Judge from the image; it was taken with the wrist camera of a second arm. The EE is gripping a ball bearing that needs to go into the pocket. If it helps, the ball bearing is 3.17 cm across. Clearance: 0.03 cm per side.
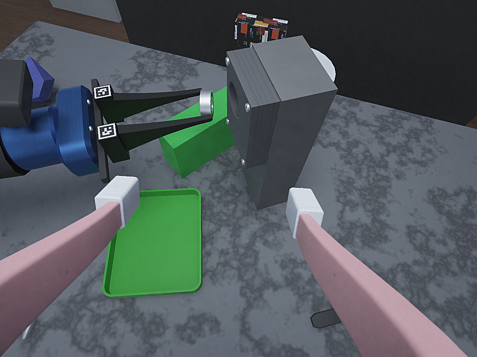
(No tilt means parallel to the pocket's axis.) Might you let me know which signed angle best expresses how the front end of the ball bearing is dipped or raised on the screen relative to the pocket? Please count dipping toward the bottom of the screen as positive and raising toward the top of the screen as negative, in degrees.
+11°
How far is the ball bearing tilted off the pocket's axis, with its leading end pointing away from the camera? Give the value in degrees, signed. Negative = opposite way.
-15
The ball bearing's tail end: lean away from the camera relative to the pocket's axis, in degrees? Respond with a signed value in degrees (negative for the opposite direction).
15
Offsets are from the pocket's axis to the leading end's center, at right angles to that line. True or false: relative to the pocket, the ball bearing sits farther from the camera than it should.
True
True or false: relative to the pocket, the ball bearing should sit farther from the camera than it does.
False
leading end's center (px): [212, 104]
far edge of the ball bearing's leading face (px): [213, 105]
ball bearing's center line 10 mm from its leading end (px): [202, 104]
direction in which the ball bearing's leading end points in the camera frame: [1.00, 0.01, -0.03]
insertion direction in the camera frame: [0.95, -0.25, 0.17]
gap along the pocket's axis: 14.0 mm
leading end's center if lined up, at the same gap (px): [219, 103]
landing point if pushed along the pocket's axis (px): [224, 102]
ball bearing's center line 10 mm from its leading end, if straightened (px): [203, 106]
